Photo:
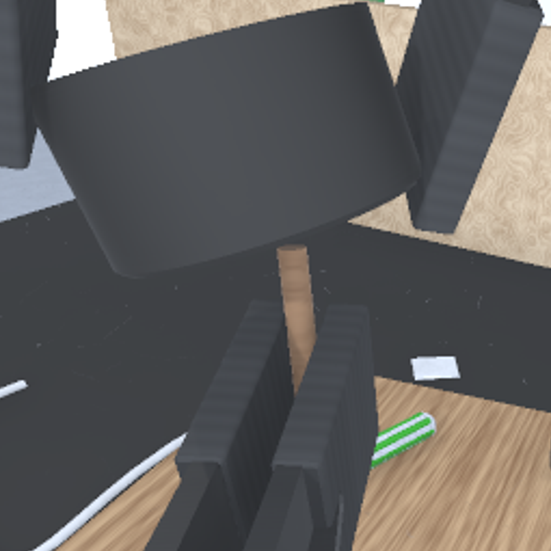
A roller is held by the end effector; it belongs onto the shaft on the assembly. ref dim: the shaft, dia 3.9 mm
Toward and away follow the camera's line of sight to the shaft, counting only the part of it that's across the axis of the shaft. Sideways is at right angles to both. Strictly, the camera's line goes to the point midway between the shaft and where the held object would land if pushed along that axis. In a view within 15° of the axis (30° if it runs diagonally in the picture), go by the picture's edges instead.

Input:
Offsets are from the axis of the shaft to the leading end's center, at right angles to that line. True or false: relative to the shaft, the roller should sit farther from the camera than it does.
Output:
True

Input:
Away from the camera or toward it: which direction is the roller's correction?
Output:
Away from the camera.

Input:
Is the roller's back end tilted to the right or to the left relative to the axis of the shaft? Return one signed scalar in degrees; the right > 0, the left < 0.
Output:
-16

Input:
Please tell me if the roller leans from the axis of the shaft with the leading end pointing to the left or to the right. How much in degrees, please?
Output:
16 degrees right

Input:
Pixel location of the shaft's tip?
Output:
[291, 247]

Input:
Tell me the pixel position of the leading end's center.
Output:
[277, 219]

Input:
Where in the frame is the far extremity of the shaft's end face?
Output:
[291, 245]

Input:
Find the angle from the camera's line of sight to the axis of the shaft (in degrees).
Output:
79

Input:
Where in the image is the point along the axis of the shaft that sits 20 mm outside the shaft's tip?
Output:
[274, 95]

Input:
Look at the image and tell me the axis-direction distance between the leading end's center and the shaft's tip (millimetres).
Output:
5

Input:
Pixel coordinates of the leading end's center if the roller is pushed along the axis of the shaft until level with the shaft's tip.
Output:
[281, 259]
